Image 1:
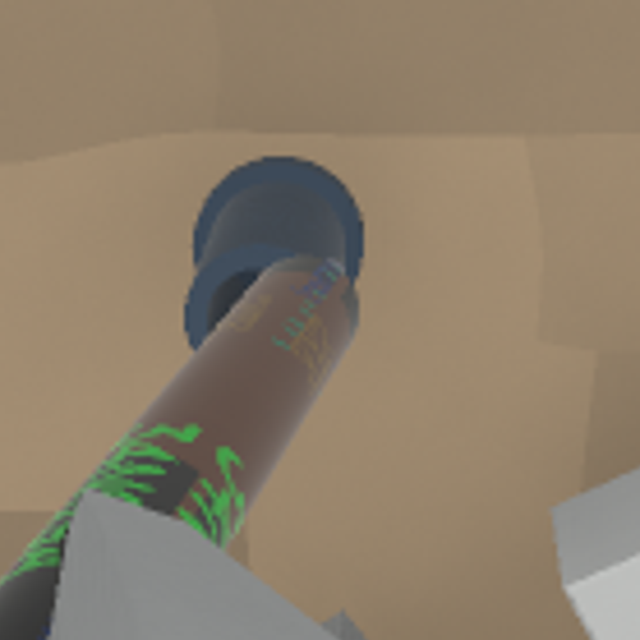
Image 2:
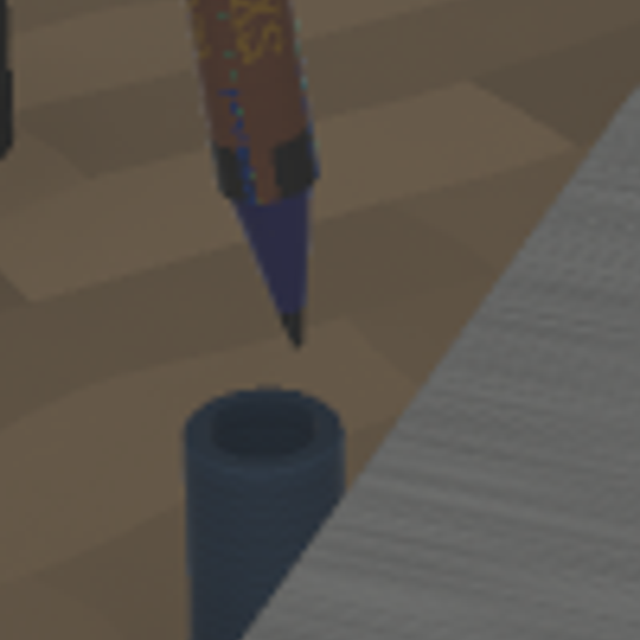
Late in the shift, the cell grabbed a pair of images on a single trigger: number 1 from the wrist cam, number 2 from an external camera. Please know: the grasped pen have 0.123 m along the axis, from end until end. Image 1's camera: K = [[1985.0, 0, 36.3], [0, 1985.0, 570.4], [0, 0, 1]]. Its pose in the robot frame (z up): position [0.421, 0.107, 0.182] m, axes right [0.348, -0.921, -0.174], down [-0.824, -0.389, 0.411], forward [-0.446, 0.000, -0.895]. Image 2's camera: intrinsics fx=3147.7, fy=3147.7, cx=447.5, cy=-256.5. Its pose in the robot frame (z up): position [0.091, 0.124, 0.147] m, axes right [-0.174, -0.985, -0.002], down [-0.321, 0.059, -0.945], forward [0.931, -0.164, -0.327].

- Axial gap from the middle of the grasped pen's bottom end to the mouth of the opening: 3.2 mm
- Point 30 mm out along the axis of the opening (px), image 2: (256, 150)
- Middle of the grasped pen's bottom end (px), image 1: (337, 264)
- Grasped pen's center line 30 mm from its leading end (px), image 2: (252, 79)
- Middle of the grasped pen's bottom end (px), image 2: (297, 346)
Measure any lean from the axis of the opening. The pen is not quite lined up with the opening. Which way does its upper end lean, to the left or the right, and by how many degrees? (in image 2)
To the left, 7°
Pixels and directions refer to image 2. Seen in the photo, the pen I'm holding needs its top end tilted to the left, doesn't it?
No
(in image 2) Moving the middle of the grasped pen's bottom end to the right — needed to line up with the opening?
No
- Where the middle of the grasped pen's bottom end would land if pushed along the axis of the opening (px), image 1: (339, 255)
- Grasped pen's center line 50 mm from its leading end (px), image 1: (233, 408)
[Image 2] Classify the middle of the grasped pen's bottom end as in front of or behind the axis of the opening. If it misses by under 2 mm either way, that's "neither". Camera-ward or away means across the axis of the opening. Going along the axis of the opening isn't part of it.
Behind
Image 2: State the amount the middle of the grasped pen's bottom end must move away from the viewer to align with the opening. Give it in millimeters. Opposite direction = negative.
-9.9
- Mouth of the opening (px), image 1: (259, 320)
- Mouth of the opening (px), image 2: (263, 427)
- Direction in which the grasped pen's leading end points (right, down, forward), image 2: [0.13, 0.93, 0.35]
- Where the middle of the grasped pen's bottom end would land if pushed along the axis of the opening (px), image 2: (298, 374)
